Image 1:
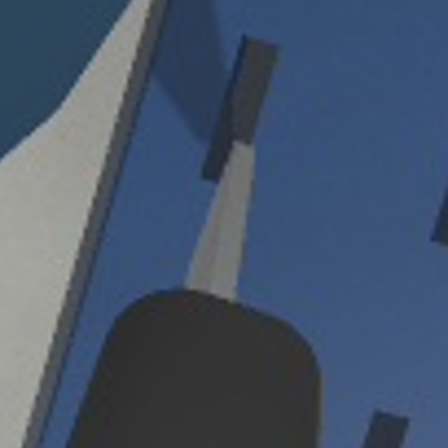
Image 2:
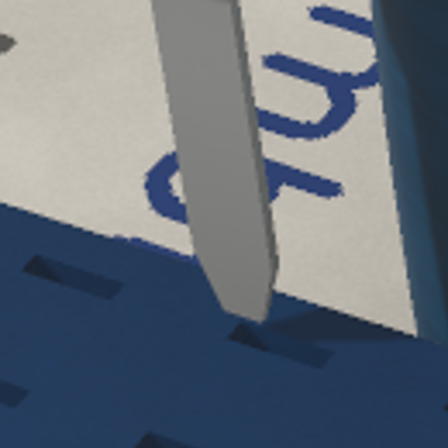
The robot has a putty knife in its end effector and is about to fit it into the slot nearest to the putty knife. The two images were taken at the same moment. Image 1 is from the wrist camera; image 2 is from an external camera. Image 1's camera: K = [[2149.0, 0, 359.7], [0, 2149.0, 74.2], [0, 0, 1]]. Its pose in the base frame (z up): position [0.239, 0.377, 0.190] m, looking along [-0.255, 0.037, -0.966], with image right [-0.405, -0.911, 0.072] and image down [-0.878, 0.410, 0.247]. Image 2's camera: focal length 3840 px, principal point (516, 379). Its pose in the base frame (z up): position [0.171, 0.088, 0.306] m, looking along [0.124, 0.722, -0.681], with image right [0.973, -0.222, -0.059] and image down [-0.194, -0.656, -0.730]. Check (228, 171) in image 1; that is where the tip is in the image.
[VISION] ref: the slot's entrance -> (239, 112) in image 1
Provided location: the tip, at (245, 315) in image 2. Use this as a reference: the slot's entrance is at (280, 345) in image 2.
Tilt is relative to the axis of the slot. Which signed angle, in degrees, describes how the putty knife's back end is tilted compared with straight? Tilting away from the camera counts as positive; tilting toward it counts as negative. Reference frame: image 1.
+2°
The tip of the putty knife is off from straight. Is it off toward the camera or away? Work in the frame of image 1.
toward
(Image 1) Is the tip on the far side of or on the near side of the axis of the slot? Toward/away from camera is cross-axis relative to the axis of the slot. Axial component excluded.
Far side
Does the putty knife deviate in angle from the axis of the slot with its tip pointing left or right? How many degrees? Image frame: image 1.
Right, 4°
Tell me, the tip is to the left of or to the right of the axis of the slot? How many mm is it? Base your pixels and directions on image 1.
Left, 1 mm
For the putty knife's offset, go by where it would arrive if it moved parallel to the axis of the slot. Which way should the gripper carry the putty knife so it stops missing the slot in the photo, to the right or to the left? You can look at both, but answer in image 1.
It should carry it to the right.
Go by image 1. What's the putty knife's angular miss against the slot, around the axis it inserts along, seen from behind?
3 degrees clockwise
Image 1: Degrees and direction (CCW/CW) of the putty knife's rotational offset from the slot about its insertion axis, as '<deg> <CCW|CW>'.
3 CW
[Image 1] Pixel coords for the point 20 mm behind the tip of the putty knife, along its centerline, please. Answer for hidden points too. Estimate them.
(211, 270)
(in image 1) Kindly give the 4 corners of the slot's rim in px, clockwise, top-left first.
(242, 35), (280, 46), (237, 188), (199, 178)
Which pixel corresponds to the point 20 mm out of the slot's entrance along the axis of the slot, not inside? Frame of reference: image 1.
(245, 190)
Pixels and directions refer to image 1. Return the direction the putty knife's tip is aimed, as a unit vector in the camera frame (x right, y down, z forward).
[0.00, -0.29, 0.96]
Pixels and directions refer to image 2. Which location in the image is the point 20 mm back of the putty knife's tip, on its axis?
(220, 162)
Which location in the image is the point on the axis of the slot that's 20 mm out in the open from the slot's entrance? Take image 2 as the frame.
(261, 203)
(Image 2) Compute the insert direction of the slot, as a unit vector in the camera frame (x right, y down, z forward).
[0.06, 0.73, 0.68]
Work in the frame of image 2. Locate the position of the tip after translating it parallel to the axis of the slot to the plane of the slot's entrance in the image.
(248, 336)
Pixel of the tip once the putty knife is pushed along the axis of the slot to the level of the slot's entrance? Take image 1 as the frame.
(228, 160)
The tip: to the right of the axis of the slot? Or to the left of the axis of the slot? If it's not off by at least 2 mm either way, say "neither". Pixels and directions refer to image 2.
Left
